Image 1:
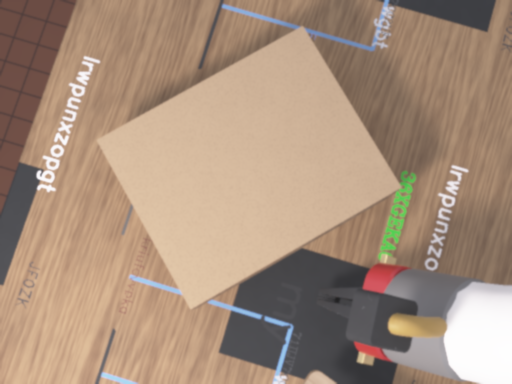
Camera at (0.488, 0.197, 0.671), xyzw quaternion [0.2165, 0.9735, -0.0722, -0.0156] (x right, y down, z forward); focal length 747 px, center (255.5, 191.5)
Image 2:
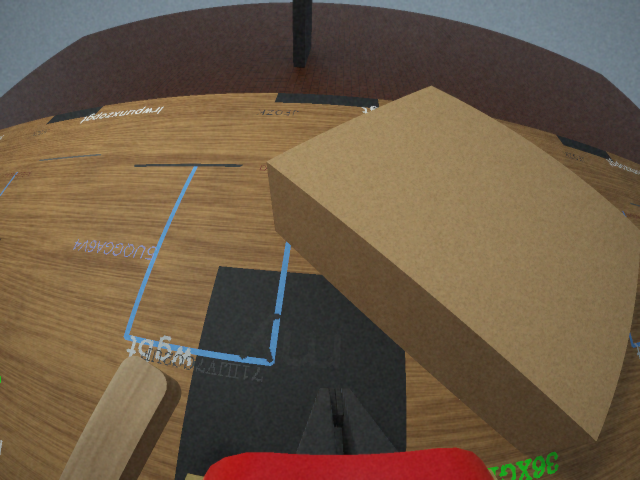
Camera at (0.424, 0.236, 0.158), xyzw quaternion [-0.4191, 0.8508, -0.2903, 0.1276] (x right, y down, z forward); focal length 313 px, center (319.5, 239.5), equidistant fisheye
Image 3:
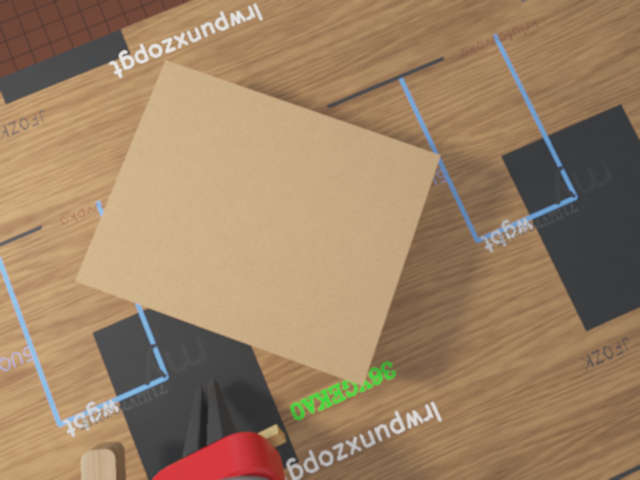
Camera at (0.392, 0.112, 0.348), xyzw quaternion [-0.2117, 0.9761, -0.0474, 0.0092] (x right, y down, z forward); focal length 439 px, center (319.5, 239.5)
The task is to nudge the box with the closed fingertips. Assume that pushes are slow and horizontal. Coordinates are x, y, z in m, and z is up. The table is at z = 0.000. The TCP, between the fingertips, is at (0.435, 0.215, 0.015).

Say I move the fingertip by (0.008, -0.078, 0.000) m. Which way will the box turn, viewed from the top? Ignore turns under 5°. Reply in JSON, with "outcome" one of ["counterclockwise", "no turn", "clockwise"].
{"outcome": "no turn"}
